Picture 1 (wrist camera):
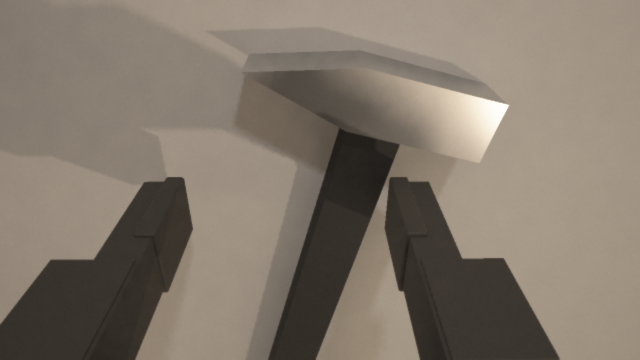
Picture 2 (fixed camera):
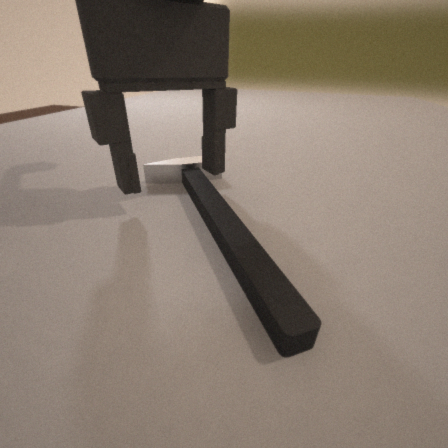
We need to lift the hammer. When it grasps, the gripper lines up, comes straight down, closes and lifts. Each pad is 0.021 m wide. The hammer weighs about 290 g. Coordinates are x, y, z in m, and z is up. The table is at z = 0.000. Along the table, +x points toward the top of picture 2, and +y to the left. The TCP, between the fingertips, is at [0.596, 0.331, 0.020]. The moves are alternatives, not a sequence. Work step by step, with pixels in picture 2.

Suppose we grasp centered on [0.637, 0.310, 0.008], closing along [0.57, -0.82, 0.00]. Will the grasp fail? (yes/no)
Open fingertips: [170, 182] and [227, 169]
Their height above the table: 0.008 m
Way in: clear.
The fingers overlap it by 0.014 m from their tips.
Width at the pads: 0.055 m
Once gripped, the pads press on it about 15° from head-on.
Weight: about 290 g
Center of mass: [194, 175], 0.010 m horizontally from the middle of where it's gripped
The pads can hold that.
Answer: no

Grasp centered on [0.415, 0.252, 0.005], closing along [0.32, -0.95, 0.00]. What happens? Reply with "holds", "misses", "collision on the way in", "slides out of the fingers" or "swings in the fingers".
Open fingertips: [216, 425] and [374, 364]
Their height above the table: 0.005 m
Way in: clear.
Between the pads: nothing. They close 0.006 m to the side of it.
Answer: misses

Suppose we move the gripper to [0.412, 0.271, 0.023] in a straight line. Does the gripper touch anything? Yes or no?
Path of the gripper's tip: [175, 179] to [263, 375]
Height above the table: 0.020 m to 0.023 m
Nothing is in the way.
Answer: No

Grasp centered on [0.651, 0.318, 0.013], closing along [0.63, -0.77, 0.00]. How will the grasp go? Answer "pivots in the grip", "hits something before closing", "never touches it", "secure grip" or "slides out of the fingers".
Open fingertips: [166, 173] and [219, 160]
Their height above the table: 0.013 m
Way in: a finger hits the hammer at [160, 162].
Answer: hits something before closing

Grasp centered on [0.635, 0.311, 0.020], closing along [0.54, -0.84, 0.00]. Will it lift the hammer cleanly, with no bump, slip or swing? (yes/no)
Open fingertips: [168, 171] and [227, 160]
Their height above the table: 0.020 m
Way in: clear.
The fingers overlap it by 0.002 m from their tips.
They meet a corner or a slope.
That's too steep for friction to hold.
Answer: no
